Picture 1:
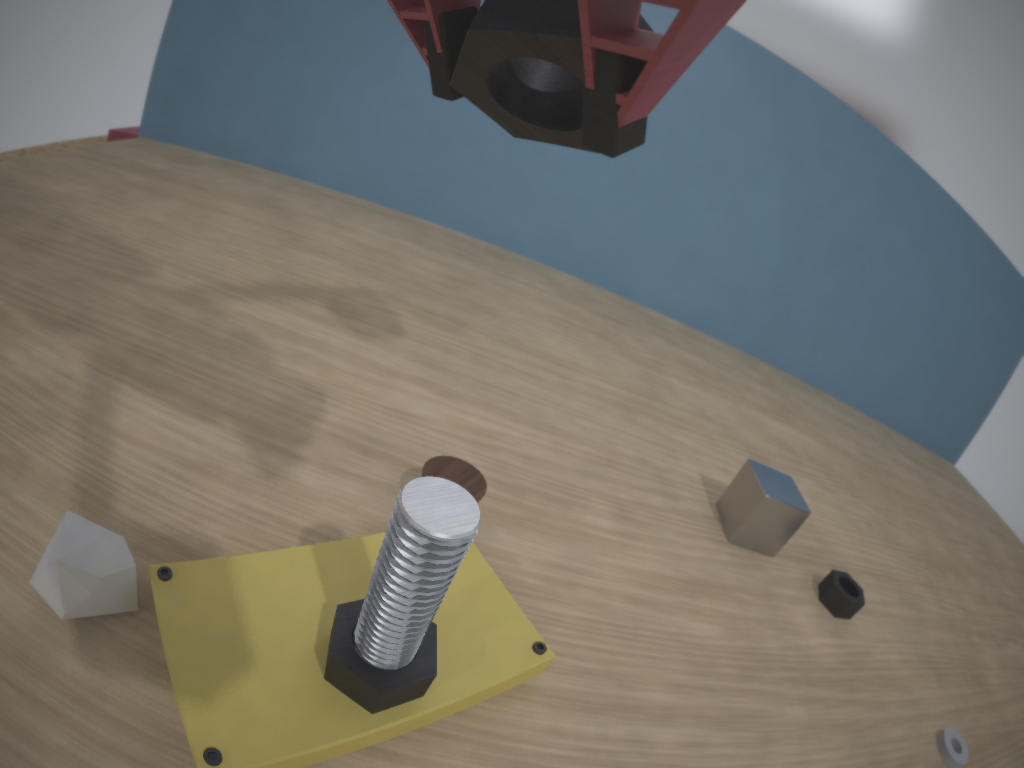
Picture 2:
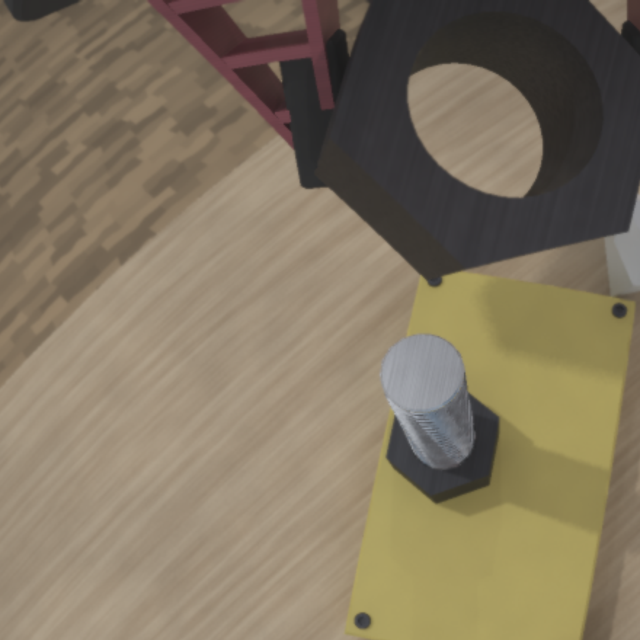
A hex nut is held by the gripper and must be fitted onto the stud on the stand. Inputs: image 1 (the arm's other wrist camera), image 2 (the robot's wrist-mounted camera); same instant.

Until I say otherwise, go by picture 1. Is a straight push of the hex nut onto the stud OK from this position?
Not yet. Tilt the hex nut's top 29° closer to the camera, pivoting on its bottom. Shift the hex nut 11.2 mm right and 7.8 mm closer to the camera. Then guide it straight on.
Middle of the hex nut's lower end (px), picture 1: x=541, y=96
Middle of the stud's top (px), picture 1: x=441, y=504
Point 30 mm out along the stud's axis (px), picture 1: x=487, y=393
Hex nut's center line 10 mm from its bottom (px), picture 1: x=558, y=57
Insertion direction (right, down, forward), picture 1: [-0.36, 0.82, 0.44]
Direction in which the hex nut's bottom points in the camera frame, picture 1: [-0.34, 0.94, -0.05]
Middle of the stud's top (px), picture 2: x=421, y=371
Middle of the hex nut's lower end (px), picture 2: x=462, y=140
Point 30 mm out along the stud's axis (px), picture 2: x=404, y=319
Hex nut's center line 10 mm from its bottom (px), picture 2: x=488, y=118
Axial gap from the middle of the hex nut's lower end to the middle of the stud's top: 83.9 mm
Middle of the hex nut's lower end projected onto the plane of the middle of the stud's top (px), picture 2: x=482, y=366
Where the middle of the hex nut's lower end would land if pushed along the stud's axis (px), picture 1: x=402, y=466
